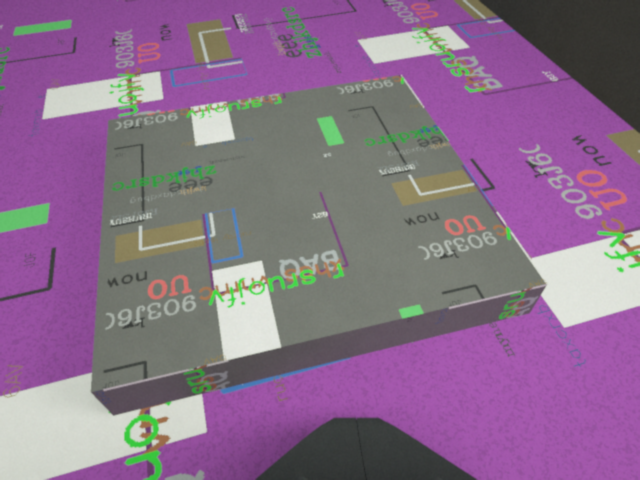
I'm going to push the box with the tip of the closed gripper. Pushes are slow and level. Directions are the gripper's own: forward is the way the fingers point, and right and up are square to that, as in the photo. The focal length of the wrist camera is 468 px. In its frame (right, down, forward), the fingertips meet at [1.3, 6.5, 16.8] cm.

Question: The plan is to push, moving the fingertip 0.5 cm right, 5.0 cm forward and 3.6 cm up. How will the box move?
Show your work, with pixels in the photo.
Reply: The push goes from [356, 421] to [362, 282].
In the photo, it goes mostly up.
The center of mass is at [292, 204].
The push's line passes right of the center of mass.
Pushing up, right of the center of mass, turns it counterclockwise.
Answer: It slides, and turns counterclockwise by about 5° (seen from above).
